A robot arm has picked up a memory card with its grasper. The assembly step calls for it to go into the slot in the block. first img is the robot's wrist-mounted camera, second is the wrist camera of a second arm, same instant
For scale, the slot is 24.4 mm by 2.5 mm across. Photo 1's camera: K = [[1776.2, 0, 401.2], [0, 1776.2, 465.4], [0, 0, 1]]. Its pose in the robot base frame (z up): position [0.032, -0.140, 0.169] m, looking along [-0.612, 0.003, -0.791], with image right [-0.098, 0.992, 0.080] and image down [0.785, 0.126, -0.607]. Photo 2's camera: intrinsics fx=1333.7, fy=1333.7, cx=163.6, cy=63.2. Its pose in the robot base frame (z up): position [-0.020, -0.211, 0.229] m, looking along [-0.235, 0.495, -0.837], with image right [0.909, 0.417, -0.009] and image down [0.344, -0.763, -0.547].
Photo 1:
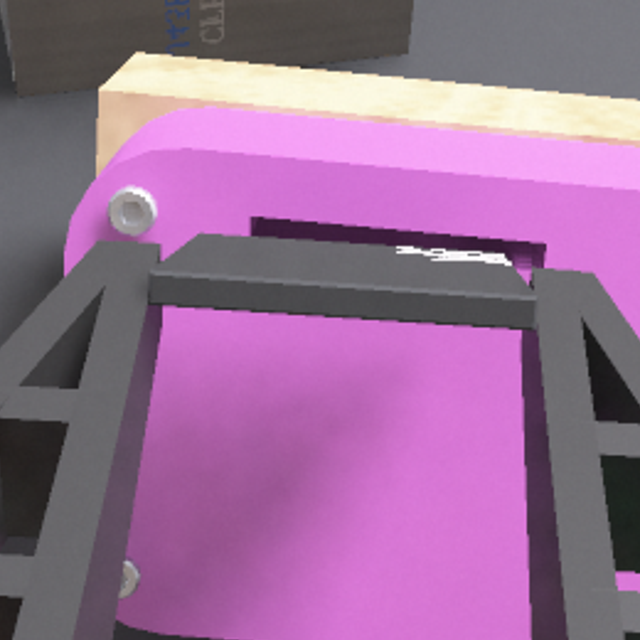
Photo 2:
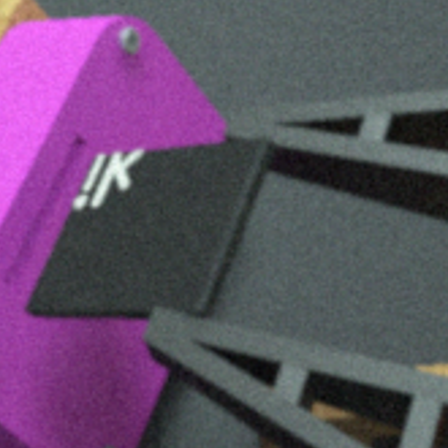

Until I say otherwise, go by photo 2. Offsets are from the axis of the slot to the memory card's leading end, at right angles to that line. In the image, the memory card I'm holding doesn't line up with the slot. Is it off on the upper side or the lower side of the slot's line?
lower

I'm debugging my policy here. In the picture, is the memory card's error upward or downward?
Downward

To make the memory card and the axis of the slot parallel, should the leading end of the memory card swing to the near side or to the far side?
Near side

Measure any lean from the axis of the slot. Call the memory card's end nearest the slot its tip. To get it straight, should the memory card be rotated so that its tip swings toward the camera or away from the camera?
Toward the camera

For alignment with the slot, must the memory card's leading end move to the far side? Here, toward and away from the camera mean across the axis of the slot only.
Yes

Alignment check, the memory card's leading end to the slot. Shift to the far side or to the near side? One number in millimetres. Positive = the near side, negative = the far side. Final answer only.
-1.9

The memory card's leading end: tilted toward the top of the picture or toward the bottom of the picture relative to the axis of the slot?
Down

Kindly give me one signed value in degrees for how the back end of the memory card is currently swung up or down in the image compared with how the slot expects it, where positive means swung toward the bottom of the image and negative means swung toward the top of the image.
-5°

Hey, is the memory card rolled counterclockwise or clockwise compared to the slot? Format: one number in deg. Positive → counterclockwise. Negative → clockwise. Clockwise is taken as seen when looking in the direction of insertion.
1
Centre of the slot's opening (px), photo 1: (397, 244)
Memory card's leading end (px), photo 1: (350, 256)
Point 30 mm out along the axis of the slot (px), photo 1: (396, 352)
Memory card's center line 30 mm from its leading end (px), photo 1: (343, 298)
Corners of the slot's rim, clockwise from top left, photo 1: (250, 215), (546, 243), (543, 272), (248, 245)
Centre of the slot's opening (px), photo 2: (46, 209)
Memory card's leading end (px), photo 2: (64, 234)
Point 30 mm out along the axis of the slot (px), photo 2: (224, 220)
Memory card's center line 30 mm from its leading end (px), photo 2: (228, 226)
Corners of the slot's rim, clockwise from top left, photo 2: (77, 133), (86, 143), (13, 290), (3, 281)
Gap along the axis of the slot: 5.4 mm
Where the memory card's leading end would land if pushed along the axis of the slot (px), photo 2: (35, 232)
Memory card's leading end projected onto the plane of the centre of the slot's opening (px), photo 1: (352, 240)
